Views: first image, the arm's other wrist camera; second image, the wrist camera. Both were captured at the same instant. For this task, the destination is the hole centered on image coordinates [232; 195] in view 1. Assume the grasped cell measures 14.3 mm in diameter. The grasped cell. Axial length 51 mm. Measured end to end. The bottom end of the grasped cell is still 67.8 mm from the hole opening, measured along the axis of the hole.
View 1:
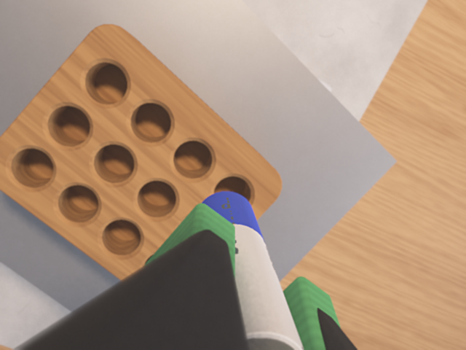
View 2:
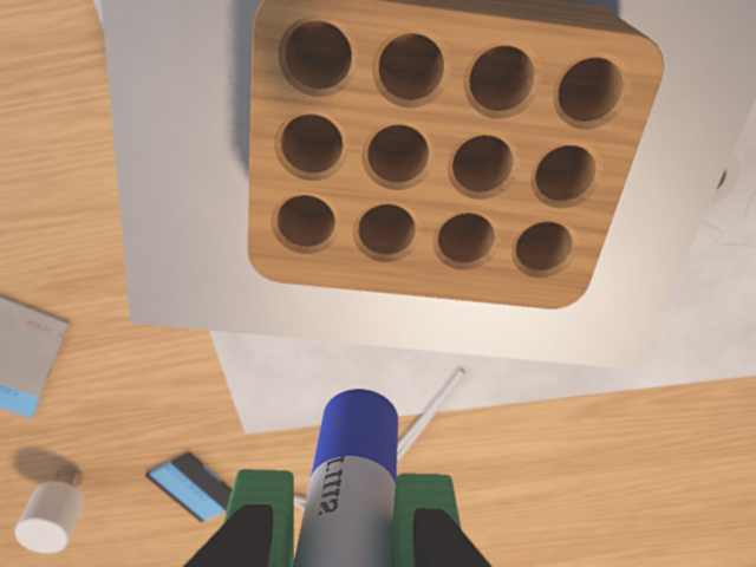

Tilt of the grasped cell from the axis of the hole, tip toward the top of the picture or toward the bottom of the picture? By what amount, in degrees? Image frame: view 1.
6.5° up
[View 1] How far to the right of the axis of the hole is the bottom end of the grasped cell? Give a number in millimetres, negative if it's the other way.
-9
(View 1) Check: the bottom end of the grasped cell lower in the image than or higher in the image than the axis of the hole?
Higher
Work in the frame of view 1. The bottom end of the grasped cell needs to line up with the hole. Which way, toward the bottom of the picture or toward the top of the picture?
Down
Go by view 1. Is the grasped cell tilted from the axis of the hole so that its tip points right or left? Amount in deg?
0.2° right
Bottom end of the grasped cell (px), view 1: x=224, y=217
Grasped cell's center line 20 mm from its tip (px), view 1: x=233, y=260
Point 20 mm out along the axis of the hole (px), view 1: x=238, y=210
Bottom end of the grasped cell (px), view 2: x=360, y=418
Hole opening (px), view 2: x=305, y=223
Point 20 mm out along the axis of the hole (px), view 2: x=299, y=262
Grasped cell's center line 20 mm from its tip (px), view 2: x=351, y=497
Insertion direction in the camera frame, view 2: [-0.02, -0.54, 0.84]
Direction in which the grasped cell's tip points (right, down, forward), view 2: [0.05, -0.46, 0.89]
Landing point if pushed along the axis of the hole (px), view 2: x=363, y=241
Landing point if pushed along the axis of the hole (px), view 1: x=209, y=164
